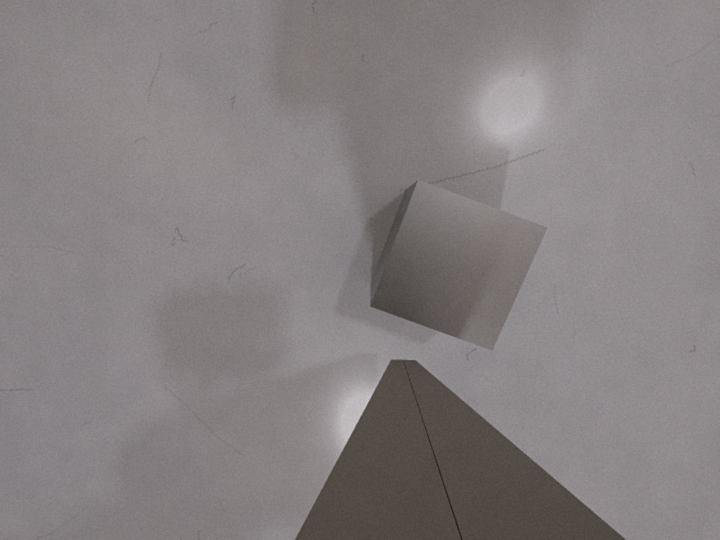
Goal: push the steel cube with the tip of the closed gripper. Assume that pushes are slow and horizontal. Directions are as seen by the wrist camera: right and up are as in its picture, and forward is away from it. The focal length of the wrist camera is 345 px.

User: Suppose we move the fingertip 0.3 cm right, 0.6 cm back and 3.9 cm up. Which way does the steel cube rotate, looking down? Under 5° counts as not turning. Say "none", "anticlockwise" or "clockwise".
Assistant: clockwise

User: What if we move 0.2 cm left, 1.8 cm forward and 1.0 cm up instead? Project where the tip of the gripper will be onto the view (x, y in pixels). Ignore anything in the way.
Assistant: (392, 332)

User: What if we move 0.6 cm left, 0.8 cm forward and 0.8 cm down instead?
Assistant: (383, 389)

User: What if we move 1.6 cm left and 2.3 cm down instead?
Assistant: (354, 440)

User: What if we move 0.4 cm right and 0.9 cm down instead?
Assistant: (415, 399)
